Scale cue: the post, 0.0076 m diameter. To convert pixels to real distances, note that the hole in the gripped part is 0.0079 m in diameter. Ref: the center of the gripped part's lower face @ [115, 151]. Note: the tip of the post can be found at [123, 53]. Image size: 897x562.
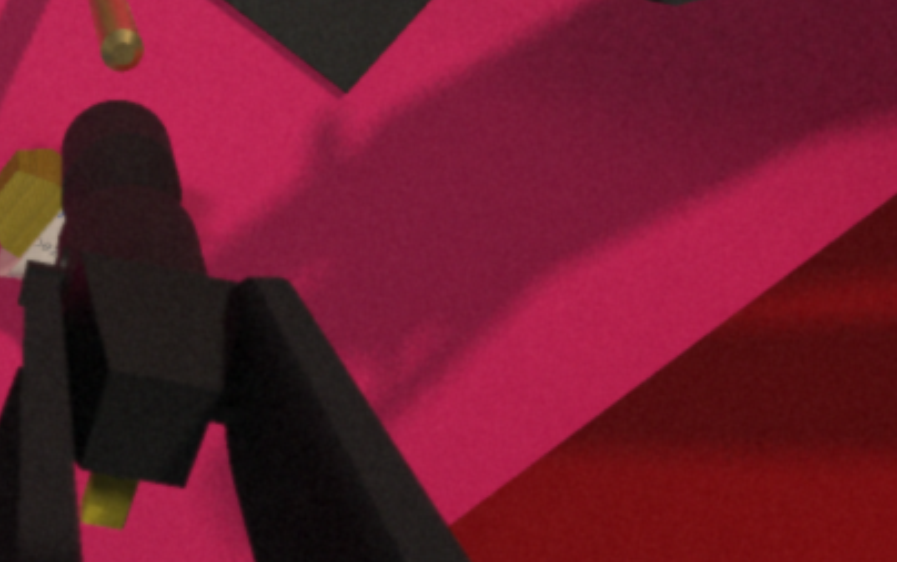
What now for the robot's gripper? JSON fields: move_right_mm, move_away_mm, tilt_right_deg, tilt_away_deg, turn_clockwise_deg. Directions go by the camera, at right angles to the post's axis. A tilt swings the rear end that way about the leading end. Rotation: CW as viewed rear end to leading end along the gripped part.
{"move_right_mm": 5.1, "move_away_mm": -4.7, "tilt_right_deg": 2, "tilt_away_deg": 1, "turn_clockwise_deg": 0}
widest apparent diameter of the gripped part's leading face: 110 px
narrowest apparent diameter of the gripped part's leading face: 101 px
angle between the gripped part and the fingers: 3°
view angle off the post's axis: 18°
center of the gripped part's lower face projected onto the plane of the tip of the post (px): [101, 87]
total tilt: 2°
